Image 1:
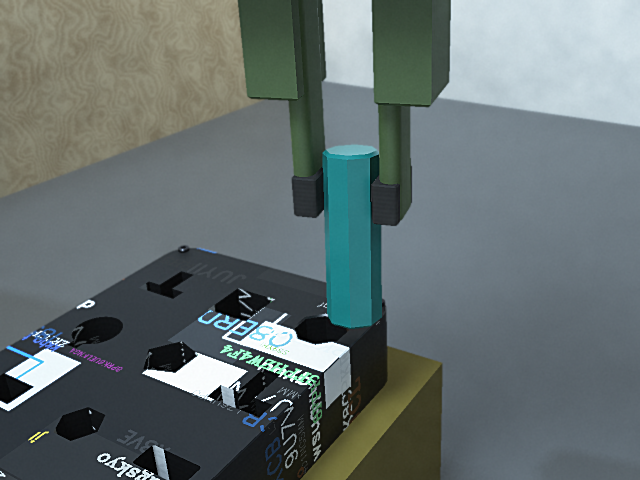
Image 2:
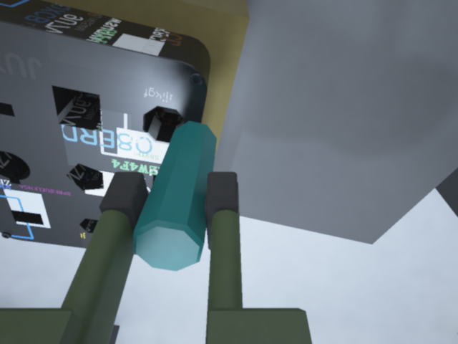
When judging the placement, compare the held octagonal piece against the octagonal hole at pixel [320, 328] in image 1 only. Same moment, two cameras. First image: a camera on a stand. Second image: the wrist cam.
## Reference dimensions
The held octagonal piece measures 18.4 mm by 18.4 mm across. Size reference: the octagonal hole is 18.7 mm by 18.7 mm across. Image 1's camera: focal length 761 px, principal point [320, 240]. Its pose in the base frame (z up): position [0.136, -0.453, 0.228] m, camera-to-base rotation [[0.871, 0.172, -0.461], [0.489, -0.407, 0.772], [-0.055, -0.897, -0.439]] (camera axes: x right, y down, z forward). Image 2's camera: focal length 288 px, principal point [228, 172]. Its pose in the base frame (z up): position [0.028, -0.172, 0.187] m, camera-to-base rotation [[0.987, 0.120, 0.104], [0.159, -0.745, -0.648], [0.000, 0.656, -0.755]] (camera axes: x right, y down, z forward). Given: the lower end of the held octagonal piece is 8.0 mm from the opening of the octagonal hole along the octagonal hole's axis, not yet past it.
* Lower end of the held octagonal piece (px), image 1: [354, 318]
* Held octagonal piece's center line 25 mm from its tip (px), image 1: [353, 253]
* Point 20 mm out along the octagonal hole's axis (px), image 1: [317, 282]
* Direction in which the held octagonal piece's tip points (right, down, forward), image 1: [0.03, 0.95, 0.32]
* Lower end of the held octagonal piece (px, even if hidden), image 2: [195, 140]
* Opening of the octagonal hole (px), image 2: [165, 126]
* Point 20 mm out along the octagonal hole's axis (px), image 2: [156, 153]
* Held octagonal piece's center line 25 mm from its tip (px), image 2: [187, 171]
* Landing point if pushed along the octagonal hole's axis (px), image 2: [196, 130]
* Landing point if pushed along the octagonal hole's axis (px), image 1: [355, 337]
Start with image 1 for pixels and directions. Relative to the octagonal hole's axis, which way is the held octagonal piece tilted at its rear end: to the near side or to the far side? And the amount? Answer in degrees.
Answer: 7 degrees to the far side
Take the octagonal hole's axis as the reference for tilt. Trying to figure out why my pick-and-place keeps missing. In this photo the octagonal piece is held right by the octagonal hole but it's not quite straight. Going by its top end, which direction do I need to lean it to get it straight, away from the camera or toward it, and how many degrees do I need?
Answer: Toward the camera, 7°
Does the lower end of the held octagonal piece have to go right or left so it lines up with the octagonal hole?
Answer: Left
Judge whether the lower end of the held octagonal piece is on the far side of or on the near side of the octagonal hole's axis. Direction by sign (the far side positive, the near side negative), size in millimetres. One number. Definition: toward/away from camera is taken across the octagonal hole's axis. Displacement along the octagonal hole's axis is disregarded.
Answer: -7.1
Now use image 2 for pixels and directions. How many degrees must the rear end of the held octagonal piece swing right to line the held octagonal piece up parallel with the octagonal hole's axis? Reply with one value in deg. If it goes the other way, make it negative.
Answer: +3
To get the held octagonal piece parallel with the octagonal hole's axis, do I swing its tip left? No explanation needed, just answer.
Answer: Yes
